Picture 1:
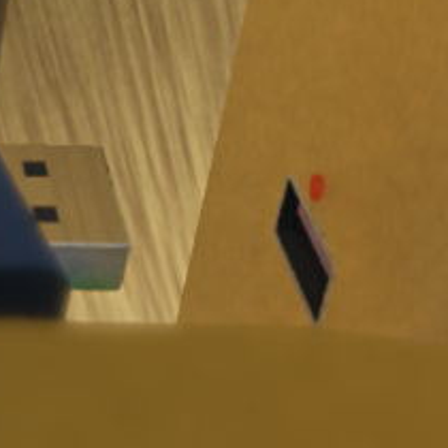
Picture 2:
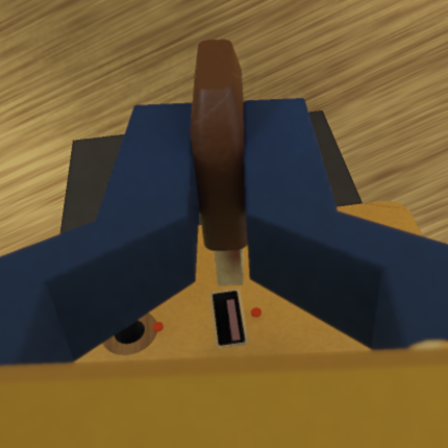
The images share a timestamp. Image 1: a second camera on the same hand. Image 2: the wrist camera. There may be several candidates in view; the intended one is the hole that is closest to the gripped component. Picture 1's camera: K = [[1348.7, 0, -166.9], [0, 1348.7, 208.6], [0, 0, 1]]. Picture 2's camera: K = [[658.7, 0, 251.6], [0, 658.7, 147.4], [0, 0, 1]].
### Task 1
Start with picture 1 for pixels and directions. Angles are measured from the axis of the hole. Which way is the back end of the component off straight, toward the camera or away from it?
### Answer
Toward the camera, by 3.4°.
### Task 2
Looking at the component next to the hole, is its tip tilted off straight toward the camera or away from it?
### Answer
Its tip is tilted off away from the camera.
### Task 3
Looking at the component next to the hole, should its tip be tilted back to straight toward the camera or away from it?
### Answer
Its tip should be tilted back toward the camera.
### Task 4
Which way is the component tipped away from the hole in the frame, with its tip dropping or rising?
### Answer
rising
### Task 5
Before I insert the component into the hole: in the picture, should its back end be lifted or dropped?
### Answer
Lifted
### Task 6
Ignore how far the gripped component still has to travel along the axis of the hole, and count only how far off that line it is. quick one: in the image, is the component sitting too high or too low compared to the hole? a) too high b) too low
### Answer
a
